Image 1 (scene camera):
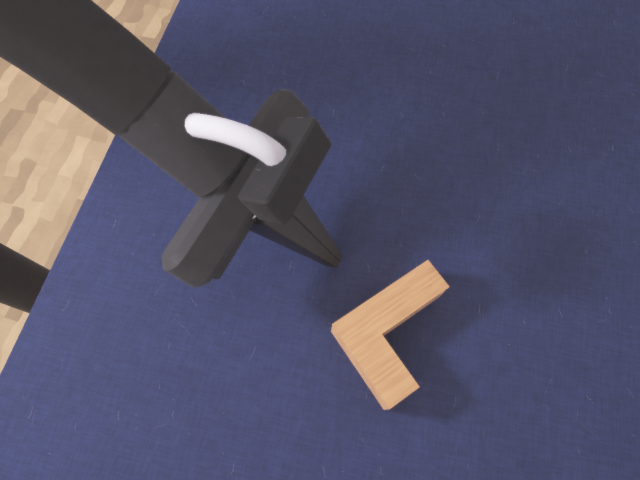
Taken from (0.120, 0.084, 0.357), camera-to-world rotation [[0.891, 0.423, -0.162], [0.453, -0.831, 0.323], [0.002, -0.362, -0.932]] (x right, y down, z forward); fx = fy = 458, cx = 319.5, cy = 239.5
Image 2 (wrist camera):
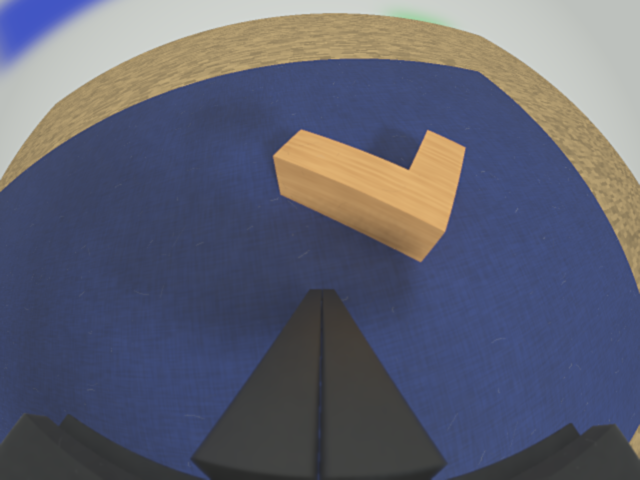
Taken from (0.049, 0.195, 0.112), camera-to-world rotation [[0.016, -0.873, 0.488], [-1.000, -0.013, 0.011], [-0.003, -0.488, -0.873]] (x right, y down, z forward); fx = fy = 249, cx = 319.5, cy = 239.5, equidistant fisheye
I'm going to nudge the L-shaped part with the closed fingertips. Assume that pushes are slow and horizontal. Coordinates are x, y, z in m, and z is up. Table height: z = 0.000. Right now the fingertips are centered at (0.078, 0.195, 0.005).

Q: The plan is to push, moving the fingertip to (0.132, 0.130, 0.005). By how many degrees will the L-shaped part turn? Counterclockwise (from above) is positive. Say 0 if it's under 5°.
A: 37

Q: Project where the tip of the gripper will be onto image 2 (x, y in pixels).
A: (433, 207)

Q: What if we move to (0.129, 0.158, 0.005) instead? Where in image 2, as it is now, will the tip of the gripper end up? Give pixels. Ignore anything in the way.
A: (390, 210)

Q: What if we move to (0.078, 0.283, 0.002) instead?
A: (156, 291)

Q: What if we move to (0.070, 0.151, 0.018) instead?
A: (429, 308)

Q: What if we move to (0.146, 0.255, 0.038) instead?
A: (206, 145)
